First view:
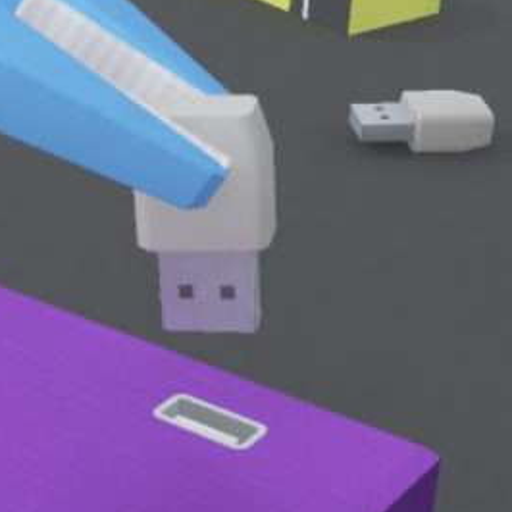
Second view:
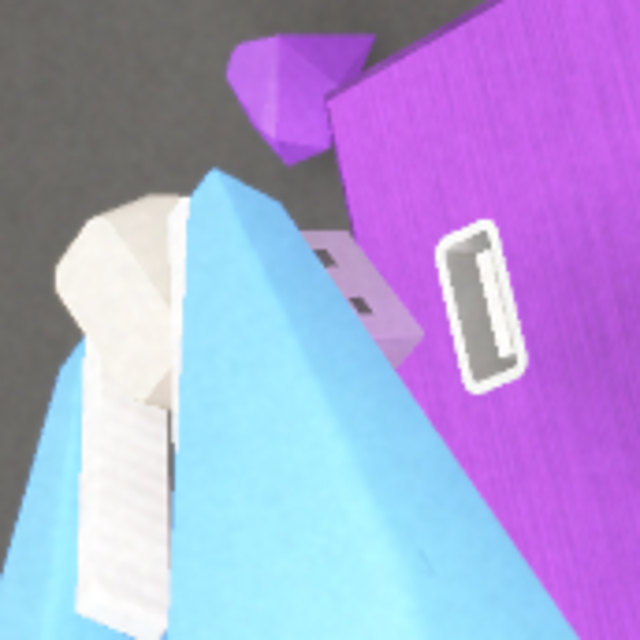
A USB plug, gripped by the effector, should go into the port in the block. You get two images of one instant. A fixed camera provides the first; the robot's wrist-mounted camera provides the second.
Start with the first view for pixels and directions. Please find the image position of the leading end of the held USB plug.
(212, 324)

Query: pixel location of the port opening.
(209, 421)

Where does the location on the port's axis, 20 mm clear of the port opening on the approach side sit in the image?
(219, 288)

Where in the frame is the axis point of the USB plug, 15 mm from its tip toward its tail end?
(206, 216)

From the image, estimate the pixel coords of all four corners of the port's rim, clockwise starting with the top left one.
(159, 413), (181, 397), (261, 429), (240, 446)

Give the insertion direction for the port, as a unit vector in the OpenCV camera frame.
[0.00, 0.86, 0.52]

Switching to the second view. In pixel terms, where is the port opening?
(480, 306)

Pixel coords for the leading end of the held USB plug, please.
(371, 299)

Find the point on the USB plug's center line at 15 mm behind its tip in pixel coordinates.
(250, 303)

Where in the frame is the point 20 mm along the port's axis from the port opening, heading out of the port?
(324, 285)

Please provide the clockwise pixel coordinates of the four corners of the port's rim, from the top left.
(443, 249), (487, 228), (519, 365), (473, 384)

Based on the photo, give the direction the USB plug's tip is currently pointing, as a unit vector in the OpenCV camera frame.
[0.69, -0.03, 0.72]

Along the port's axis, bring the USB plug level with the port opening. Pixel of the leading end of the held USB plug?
(482, 313)

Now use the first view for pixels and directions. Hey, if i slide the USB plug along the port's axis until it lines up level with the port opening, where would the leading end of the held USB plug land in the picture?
(205, 419)

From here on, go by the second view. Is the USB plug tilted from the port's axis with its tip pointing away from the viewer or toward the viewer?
Away

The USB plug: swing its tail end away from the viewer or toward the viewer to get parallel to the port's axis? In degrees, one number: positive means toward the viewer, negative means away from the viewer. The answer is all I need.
-4

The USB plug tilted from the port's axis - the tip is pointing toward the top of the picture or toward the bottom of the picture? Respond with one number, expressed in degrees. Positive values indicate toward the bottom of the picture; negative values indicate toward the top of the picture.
-6

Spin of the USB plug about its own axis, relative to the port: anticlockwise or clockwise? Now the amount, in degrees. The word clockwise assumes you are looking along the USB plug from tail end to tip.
24° anticlockwise

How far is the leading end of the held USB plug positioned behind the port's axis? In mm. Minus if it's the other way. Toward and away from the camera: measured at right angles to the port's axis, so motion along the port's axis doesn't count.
-0.3
